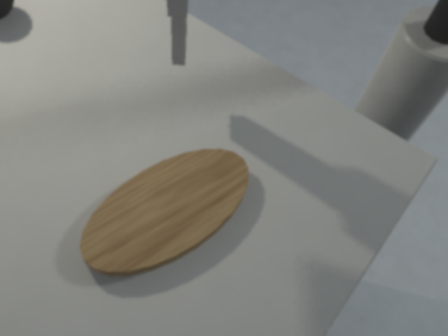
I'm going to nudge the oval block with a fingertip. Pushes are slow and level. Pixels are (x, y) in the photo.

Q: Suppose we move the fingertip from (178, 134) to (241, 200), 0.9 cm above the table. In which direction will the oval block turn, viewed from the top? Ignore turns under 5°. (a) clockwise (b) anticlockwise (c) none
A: a
